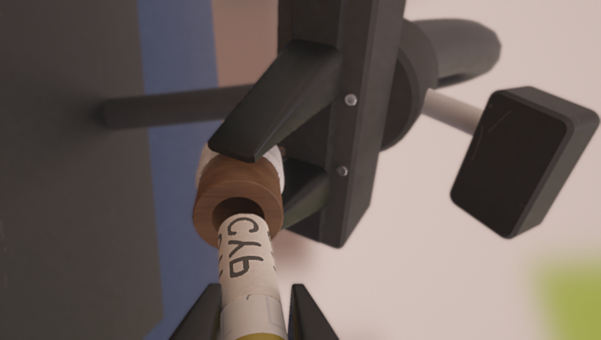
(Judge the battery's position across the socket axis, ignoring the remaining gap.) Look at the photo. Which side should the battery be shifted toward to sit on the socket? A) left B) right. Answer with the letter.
A

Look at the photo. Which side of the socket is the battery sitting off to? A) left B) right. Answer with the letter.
B

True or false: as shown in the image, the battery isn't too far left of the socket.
True

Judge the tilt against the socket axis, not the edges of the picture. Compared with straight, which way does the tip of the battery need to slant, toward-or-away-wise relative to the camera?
Away from the camera

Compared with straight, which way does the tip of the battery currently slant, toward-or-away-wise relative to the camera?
Toward the camera

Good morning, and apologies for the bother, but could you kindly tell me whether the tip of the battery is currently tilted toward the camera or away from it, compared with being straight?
Toward

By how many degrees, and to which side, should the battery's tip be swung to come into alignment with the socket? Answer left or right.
5 degrees, right

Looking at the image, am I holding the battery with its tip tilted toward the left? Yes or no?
Yes

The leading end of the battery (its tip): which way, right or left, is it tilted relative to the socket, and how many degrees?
Left, 5°
